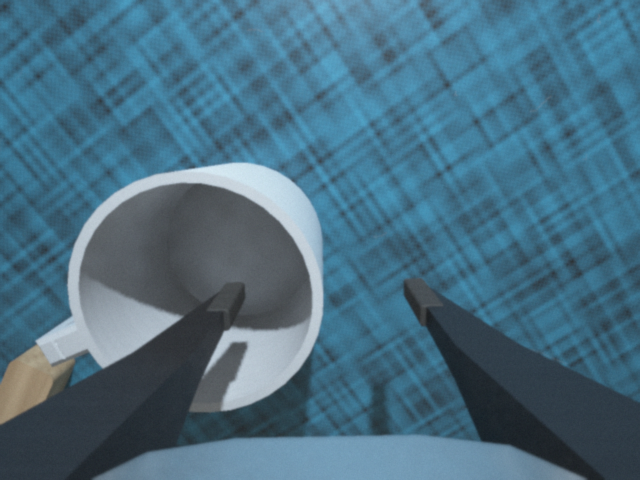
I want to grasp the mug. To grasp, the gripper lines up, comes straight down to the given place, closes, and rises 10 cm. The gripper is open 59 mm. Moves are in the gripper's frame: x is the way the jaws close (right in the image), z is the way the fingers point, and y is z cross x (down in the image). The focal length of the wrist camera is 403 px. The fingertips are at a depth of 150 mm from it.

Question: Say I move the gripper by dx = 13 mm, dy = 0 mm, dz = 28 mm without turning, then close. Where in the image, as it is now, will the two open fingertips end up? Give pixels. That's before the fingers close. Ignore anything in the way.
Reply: (285, 268) and (419, 265)

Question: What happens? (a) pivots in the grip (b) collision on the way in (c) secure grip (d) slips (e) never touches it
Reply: c
